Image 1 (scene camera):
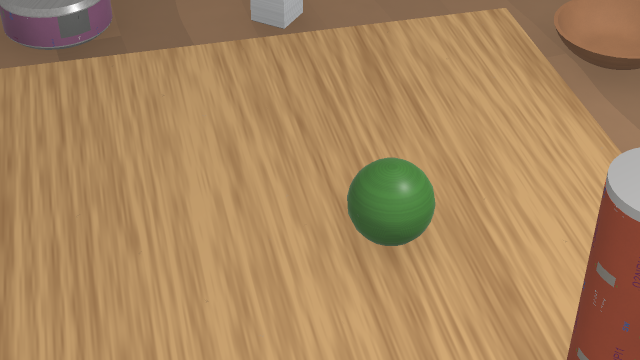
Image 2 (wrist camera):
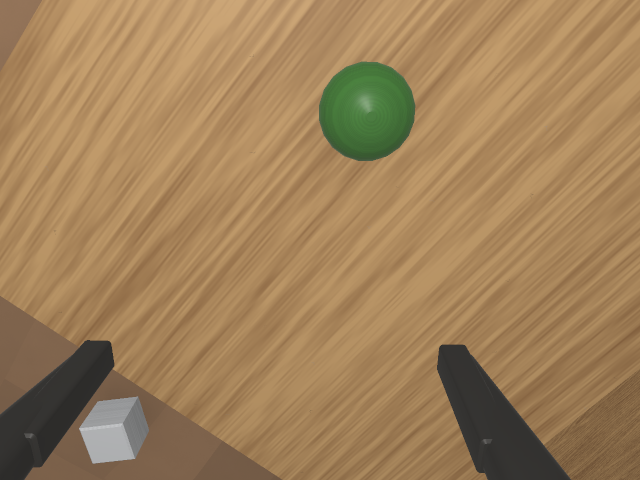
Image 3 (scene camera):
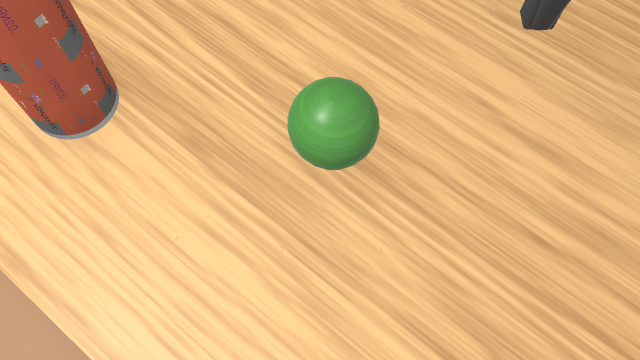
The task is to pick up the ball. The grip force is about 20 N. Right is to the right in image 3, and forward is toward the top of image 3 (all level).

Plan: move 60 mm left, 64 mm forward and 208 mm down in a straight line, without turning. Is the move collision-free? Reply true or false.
false
